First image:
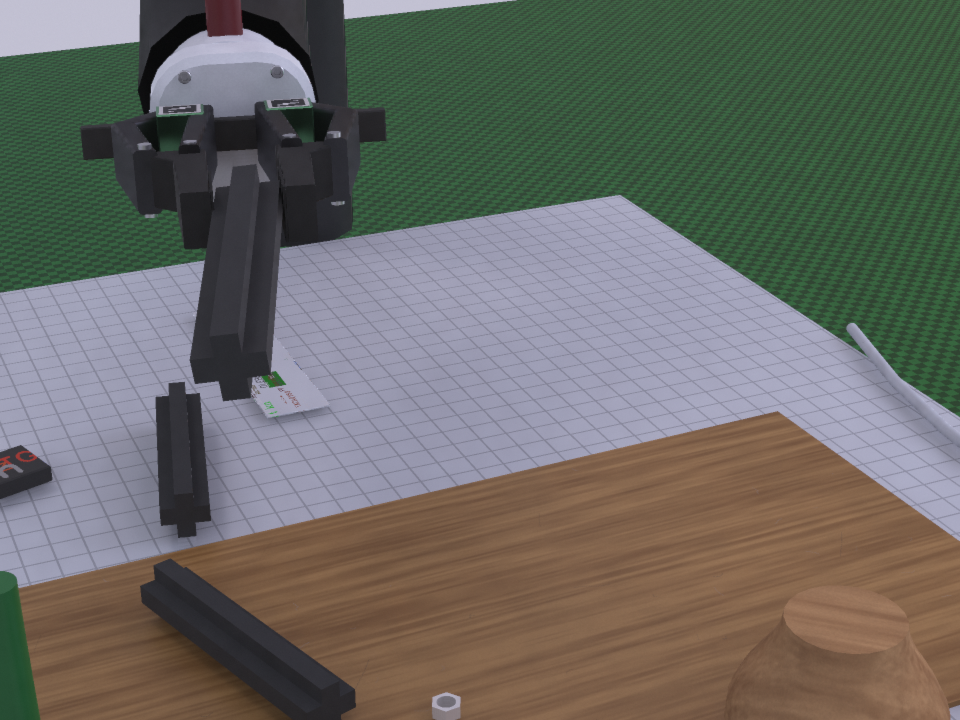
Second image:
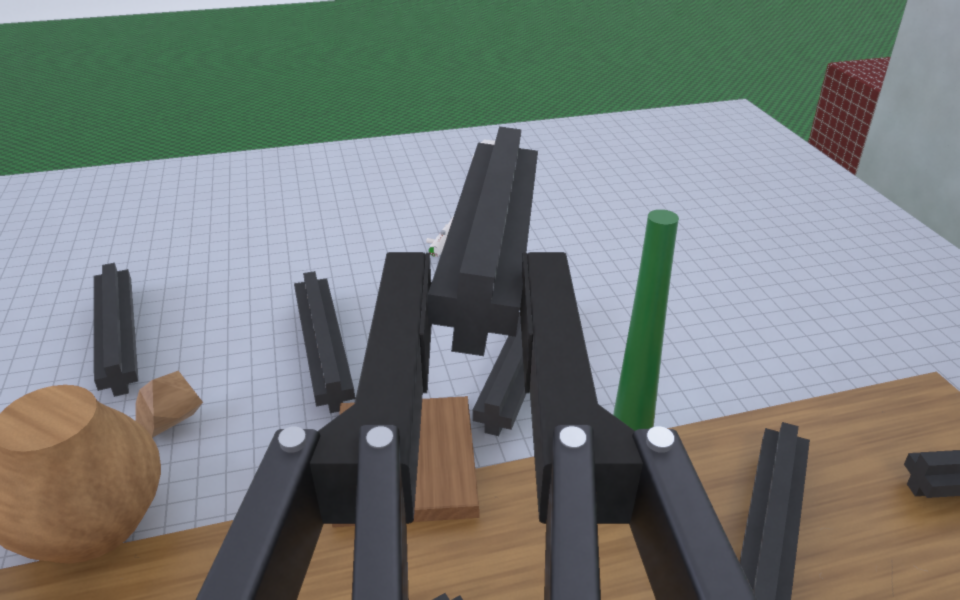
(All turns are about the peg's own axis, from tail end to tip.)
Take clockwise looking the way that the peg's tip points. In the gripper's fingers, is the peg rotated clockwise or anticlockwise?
clockwise
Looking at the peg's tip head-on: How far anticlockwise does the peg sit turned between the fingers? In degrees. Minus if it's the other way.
6
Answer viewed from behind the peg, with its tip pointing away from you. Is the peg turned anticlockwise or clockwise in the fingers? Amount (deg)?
6° clockwise
